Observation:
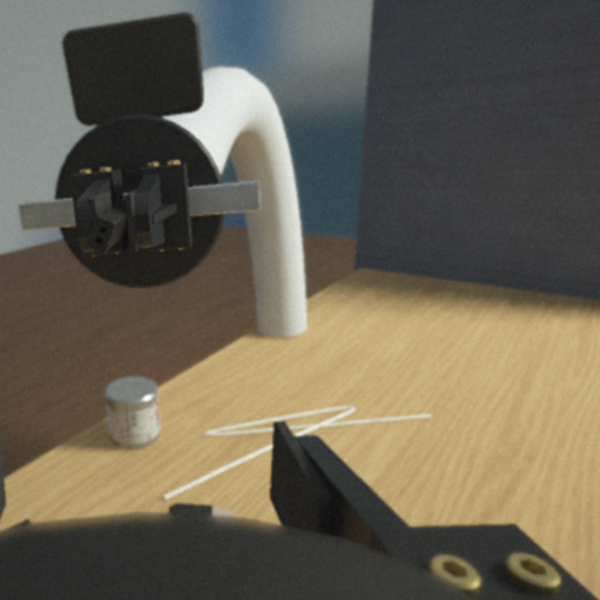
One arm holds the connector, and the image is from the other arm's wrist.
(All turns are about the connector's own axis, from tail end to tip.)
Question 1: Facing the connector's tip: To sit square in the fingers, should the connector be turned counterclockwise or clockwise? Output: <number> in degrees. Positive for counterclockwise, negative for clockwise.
26

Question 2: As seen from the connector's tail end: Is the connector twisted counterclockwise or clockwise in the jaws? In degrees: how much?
counterclockwise, 26°

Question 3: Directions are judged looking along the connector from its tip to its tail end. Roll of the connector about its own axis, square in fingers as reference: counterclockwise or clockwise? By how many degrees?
clockwise, 26°

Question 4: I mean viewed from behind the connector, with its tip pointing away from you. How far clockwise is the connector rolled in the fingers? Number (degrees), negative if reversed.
-26
